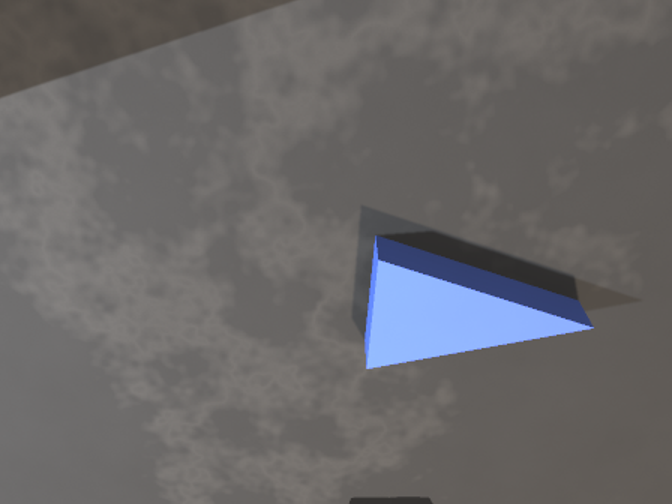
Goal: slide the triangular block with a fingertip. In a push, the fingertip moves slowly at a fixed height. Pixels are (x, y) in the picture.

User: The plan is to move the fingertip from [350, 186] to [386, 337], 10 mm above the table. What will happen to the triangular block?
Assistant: It slides, and turns counterclockwise by about 50° (seen from above).
